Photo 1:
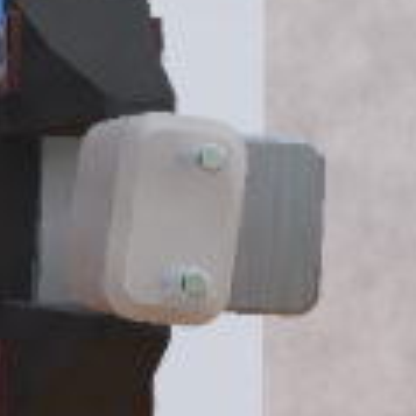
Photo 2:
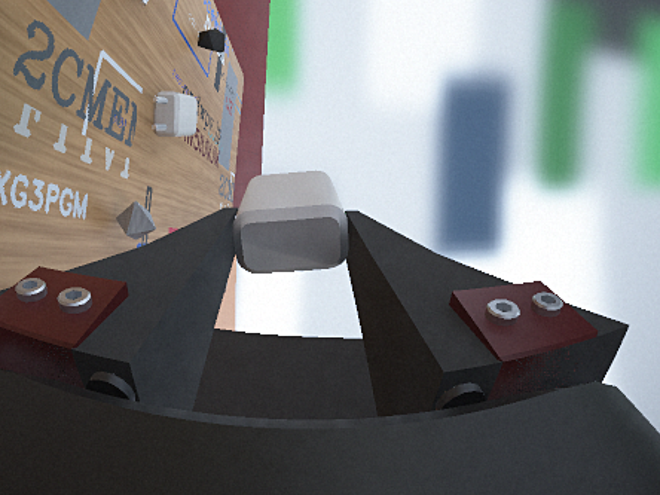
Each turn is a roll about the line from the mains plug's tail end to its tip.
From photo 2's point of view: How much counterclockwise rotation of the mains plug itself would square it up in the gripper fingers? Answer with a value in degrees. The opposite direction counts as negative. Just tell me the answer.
-6

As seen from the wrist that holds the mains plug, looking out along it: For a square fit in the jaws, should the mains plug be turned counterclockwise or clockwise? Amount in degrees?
Clockwise, 6°
